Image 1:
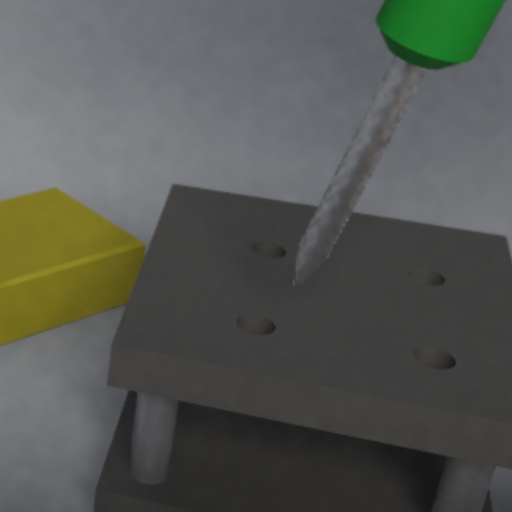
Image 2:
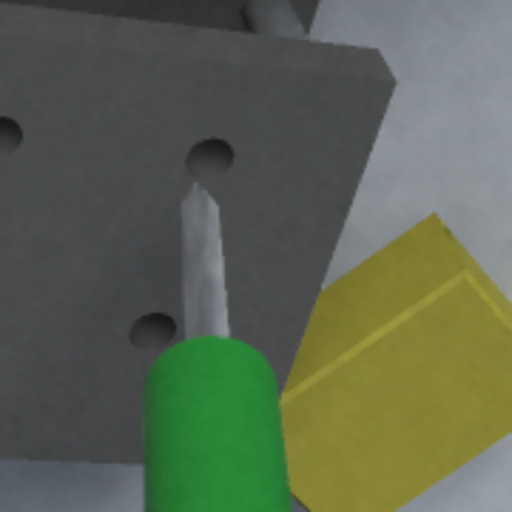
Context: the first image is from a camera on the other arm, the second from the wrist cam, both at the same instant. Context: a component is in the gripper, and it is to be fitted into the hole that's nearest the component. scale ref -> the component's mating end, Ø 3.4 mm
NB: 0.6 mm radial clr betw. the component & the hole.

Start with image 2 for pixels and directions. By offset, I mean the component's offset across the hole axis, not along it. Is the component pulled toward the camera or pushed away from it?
pulled

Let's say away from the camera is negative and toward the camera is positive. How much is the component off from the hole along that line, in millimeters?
+3.4 mm

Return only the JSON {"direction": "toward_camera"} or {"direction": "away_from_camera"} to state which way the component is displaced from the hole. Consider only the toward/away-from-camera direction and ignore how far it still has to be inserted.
{"direction": "toward_camera"}

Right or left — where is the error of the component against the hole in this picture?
Left

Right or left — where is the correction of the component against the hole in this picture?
Right

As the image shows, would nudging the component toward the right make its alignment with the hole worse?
No

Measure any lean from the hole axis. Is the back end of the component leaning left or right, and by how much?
Left, 8°

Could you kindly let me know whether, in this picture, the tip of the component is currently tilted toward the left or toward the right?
The tip is tilted toward the right.

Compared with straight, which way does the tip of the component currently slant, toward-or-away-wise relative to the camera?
Away from the camera
